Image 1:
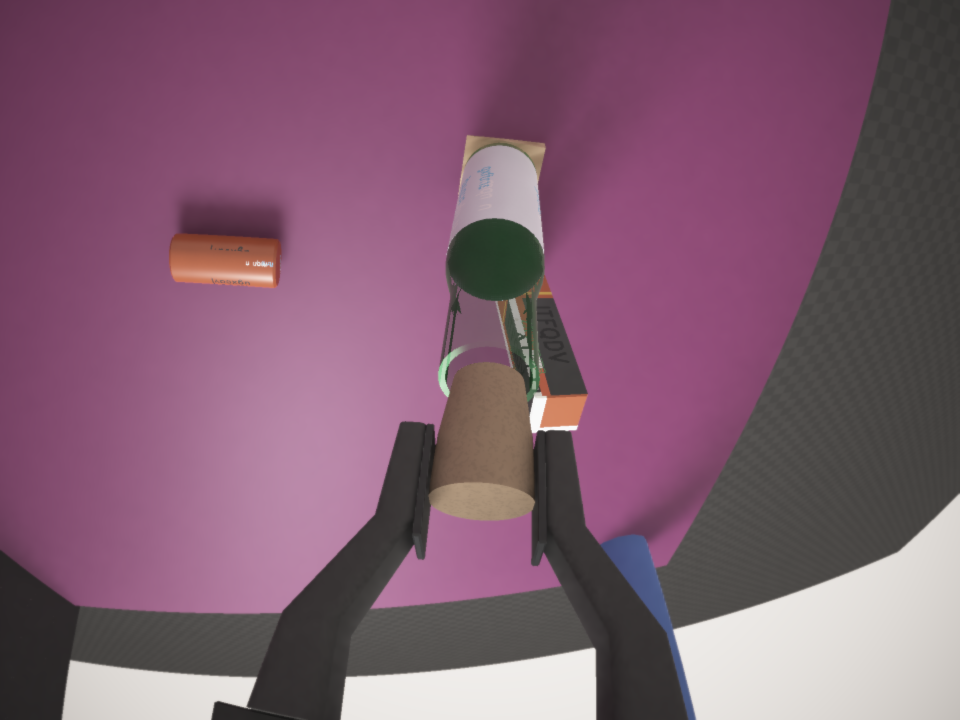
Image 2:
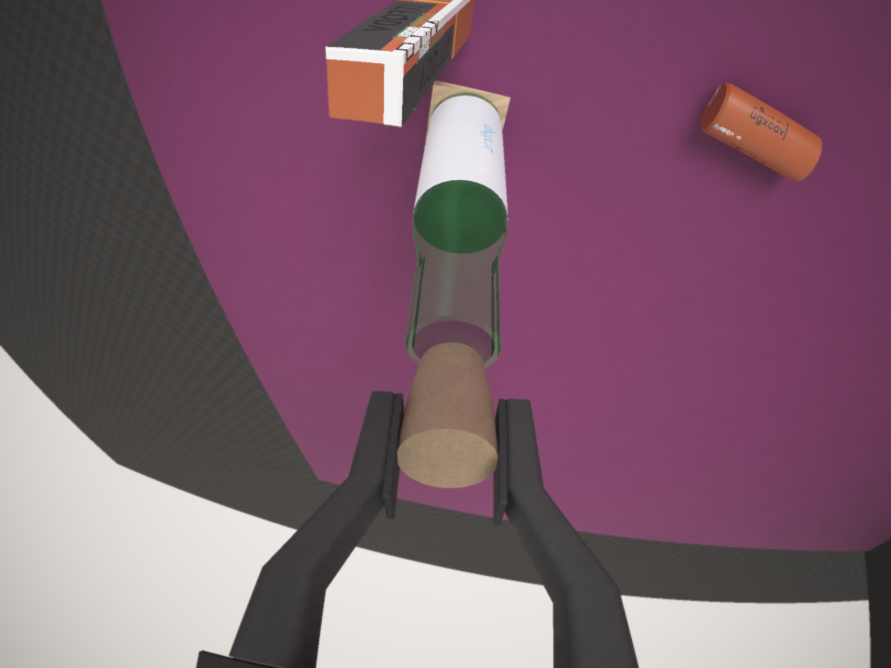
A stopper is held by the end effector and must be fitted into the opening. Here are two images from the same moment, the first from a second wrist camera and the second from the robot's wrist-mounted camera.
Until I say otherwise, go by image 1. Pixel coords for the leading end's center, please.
(488, 383)
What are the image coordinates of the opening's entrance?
(488, 379)
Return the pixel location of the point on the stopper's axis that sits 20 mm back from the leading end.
(484, 457)
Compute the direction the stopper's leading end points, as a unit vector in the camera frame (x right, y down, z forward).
[0.05, -0.82, 0.57]
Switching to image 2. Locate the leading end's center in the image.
(452, 366)
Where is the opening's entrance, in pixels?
(453, 347)
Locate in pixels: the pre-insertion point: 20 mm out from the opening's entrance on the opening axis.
(449, 412)
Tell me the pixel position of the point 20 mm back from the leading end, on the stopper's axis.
(449, 423)
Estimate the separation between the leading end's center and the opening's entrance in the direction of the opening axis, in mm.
4.2
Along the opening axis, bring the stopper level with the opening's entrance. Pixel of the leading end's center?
(452, 354)
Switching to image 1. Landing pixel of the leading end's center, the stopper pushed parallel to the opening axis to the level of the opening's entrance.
(489, 371)
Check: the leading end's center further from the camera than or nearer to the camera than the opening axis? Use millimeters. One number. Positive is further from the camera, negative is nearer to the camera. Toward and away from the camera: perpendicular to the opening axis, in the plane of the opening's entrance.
-3.1
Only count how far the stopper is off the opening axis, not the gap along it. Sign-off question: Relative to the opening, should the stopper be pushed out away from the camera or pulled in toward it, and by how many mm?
Out away from the camera, 3.1 mm
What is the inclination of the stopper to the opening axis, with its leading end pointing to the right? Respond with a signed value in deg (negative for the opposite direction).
0
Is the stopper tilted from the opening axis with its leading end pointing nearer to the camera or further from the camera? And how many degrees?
11 degrees nearer
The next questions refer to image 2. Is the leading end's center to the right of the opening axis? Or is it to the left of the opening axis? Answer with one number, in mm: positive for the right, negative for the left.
0.0
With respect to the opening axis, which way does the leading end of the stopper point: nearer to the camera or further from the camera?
further
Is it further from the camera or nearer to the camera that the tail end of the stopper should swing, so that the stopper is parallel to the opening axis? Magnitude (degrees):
11 degrees further
